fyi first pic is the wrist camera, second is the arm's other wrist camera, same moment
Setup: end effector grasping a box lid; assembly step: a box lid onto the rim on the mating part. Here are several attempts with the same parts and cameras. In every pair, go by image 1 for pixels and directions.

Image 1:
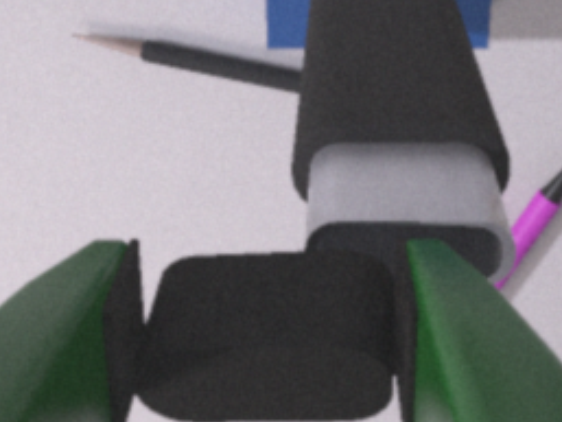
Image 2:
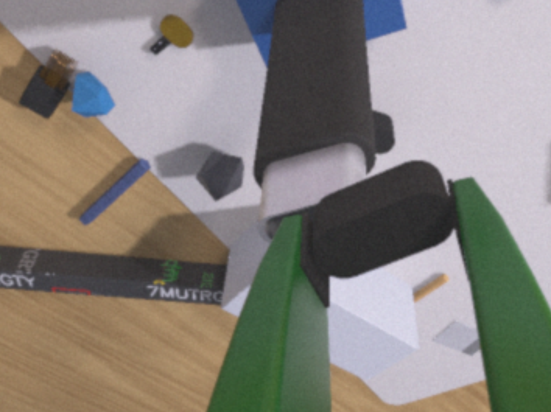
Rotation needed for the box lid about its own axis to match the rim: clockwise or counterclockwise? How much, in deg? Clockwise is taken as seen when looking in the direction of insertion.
7.0° clockwise
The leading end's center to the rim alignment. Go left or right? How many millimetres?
18.7 mm right
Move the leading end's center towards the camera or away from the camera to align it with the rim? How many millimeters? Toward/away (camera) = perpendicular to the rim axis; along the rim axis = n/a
3.8 mm towards
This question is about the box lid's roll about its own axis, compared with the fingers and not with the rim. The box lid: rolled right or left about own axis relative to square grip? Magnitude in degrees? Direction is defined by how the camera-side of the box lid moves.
8.3° left
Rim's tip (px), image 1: [409, 254]
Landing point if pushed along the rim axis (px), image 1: [277, 275]
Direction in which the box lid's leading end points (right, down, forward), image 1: [0.09, -0.56, 0.82]

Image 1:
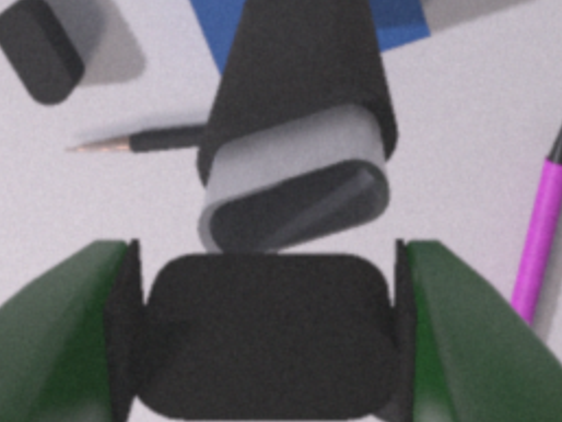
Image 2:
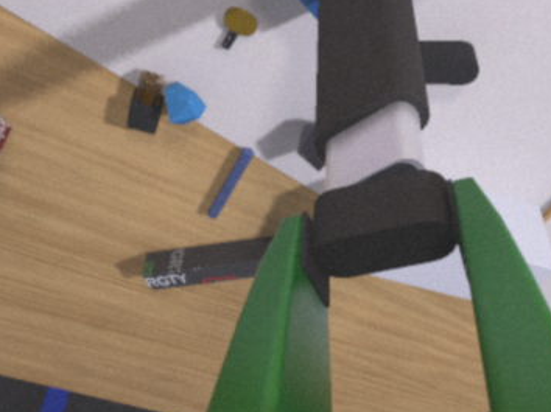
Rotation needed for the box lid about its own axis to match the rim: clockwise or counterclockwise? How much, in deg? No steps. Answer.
19.3° counterclockwise
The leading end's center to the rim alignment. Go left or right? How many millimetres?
2.4 mm right
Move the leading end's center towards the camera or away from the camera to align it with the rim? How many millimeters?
7.8 mm towards
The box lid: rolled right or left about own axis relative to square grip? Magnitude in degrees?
0.0°
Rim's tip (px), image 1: [293, 212]
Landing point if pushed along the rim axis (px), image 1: [274, 256]
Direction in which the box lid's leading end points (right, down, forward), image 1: [0.00, -0.32, 0.95]

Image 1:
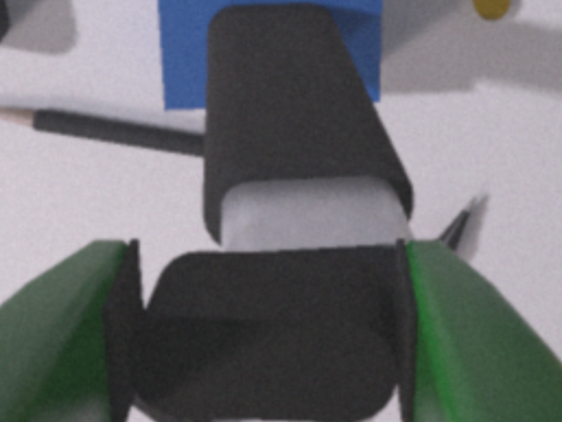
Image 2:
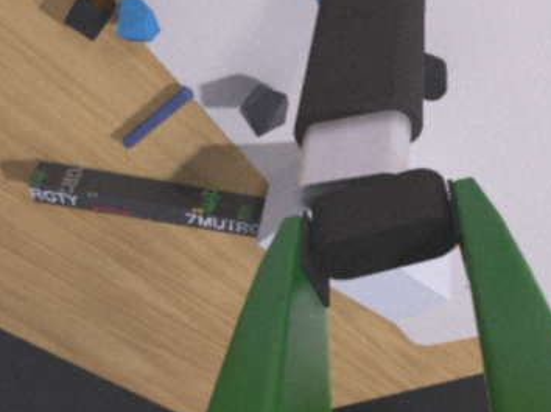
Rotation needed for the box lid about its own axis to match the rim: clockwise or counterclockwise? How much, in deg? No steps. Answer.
0.2° counterclockwise
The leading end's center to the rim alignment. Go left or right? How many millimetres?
7.5 mm right
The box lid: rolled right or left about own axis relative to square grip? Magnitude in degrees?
0.0°
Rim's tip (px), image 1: [325, 281]
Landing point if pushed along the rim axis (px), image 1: [273, 284]
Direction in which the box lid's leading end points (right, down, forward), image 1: [0.06, -0.32, 0.95]

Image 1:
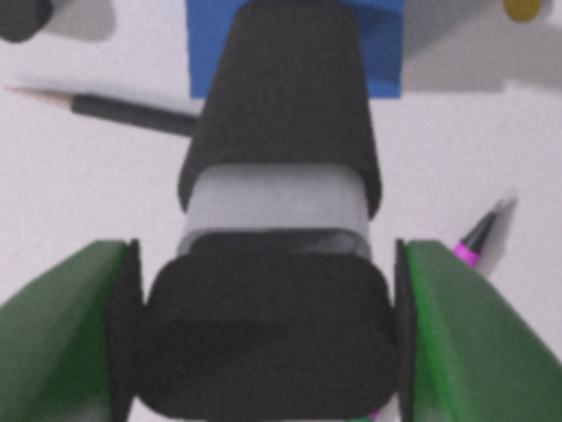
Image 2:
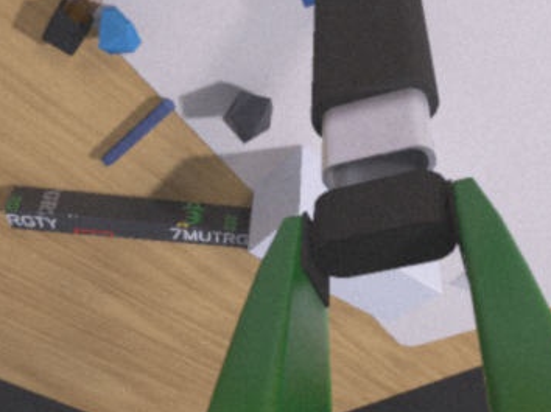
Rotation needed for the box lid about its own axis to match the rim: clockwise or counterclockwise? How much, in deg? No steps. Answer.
0.0°
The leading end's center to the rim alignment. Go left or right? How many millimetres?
0.0 mm
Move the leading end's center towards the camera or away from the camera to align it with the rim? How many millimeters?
0.0 mm
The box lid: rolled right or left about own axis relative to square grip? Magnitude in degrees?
0.0°
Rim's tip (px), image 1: [274, 260]
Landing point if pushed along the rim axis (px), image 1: [274, 260]
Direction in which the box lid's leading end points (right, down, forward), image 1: [0.00, -0.32, 0.95]

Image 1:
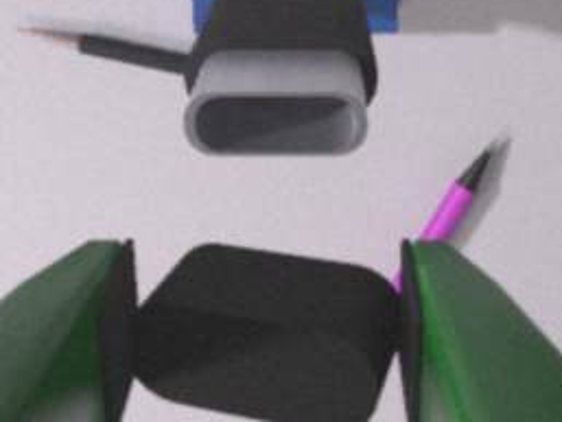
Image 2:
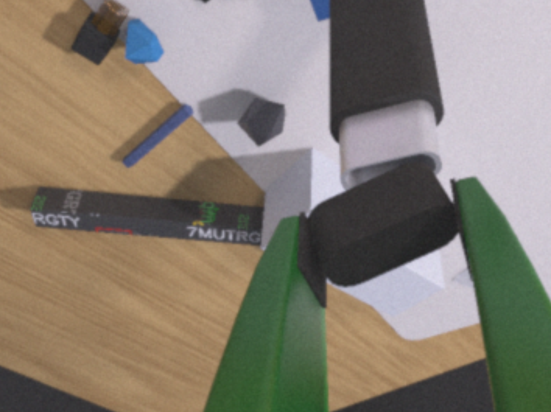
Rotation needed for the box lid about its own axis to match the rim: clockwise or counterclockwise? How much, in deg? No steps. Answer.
0.0°
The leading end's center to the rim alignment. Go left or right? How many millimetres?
3.9 mm left
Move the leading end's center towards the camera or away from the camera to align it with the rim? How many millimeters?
15.9 mm towards
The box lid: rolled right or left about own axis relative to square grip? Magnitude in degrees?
0.1° right
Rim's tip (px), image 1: [275, 124]
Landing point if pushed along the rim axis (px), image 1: [292, 214]
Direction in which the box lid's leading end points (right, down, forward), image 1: [0.29, -0.30, 0.91]

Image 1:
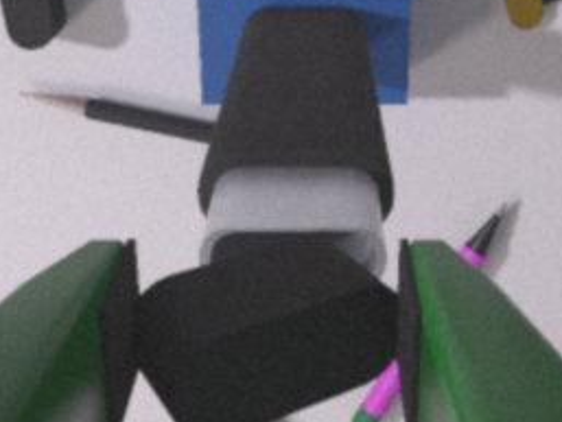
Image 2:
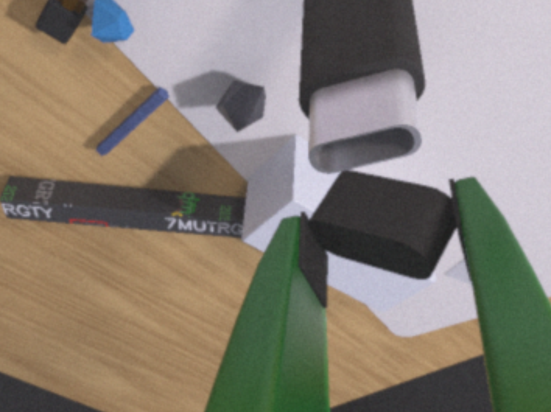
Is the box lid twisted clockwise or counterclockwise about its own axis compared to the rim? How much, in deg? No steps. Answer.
0.0°
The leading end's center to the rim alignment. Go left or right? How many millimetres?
7.2 mm right
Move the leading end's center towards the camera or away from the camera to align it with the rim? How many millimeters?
2.1 mm away
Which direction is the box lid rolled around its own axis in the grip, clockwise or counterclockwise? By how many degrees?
0.3° counterclockwise
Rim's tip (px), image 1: [292, 259]
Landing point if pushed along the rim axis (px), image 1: [248, 243]
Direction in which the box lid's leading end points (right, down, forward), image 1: [-0.51, -0.26, 0.82]
